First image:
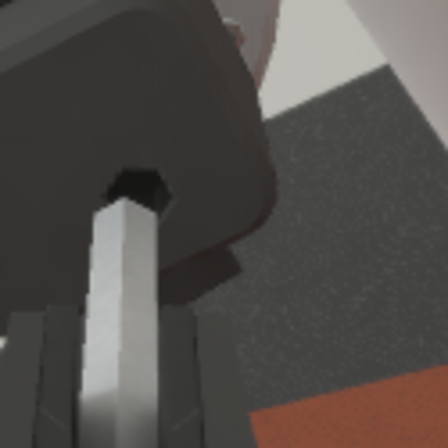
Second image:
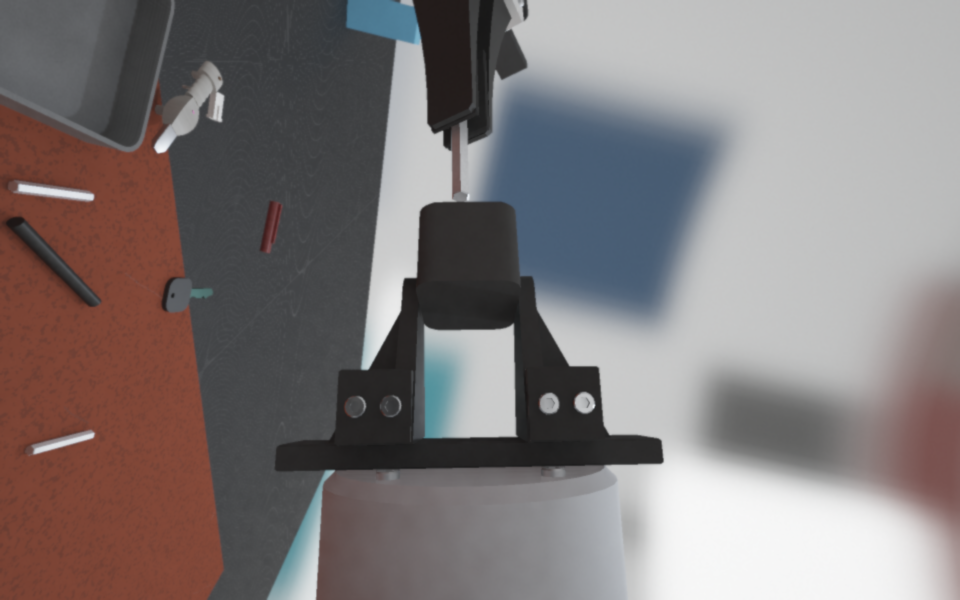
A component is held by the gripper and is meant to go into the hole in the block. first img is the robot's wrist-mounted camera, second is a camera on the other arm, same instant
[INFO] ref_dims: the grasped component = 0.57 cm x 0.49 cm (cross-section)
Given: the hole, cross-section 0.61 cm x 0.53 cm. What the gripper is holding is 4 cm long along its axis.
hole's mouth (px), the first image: [139, 198]
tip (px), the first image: [125, 226]
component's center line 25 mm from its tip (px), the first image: [120, 401]
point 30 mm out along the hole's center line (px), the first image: [141, 383]
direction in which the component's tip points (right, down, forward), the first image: [0.01, -0.43, 0.90]
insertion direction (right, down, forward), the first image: [0.00, -0.42, 0.91]
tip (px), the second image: [460, 197]
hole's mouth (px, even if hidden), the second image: [452, 224]
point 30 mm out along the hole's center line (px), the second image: [452, 144]
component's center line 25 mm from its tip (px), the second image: [459, 135]
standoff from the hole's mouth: 9.7 mm
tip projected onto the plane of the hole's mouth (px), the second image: [460, 224]
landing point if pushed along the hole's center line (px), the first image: [125, 177]

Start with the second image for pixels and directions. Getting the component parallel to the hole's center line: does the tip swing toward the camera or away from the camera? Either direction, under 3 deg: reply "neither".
neither

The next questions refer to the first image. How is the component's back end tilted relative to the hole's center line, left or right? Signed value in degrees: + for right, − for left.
-1

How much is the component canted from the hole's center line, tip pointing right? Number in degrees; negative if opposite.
1
